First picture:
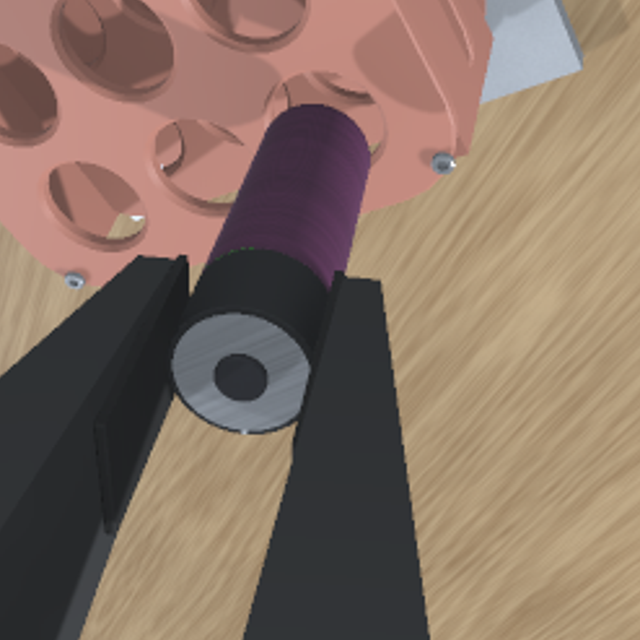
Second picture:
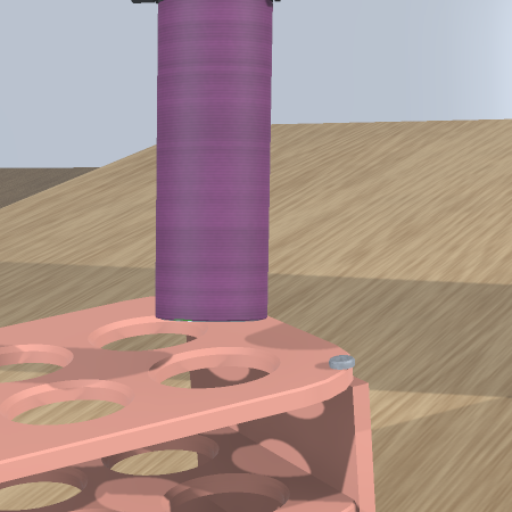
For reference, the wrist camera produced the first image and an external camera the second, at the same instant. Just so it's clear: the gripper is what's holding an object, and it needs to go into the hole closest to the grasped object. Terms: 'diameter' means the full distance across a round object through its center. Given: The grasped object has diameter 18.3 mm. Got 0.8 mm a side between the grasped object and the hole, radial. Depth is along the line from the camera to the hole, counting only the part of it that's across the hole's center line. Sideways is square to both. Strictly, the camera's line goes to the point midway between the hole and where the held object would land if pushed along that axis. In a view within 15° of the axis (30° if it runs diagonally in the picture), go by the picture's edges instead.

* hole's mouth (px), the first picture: (325, 126)
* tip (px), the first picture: (316, 155)
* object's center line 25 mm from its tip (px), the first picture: (293, 223)
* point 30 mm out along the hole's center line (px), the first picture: (283, 237)
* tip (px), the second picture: (210, 319)
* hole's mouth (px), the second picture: (213, 366)
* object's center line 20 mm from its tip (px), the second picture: (212, 195)
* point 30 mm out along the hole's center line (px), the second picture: (198, 188)
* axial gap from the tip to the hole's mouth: 8.3 mm
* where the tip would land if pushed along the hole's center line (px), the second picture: (215, 367)
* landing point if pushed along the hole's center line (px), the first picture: (326, 127)
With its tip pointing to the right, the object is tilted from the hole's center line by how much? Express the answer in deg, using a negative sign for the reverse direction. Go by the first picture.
-0.7
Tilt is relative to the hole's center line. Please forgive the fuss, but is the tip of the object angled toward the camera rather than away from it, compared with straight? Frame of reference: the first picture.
No
